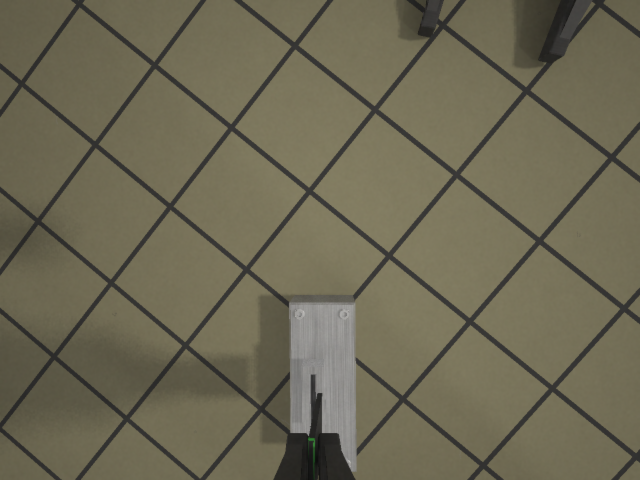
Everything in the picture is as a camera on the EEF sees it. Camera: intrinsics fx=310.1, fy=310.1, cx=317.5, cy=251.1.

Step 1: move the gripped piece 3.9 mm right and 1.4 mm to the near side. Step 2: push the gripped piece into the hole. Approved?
Not yet. That move goes the wrong way. Swing the gripped piece's tail end 2° right, pivoting on its leading end. Shift the gripped piece 3.9 mm left and 1.4 mm to the near side. Then push it straight in.
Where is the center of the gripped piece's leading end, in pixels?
[319, 420]
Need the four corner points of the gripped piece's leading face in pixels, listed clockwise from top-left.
[317, 392], [322, 392], [321, 447], [317, 446]
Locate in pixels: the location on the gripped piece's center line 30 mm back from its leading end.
[311, 470]
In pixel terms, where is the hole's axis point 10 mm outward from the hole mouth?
[311, 411]
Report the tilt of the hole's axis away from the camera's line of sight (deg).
27°
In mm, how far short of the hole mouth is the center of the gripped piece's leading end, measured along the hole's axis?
13.0 mm
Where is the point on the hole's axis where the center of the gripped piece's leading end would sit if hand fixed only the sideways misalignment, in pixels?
[311, 415]
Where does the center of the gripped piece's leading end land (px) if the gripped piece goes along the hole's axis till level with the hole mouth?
[321, 404]
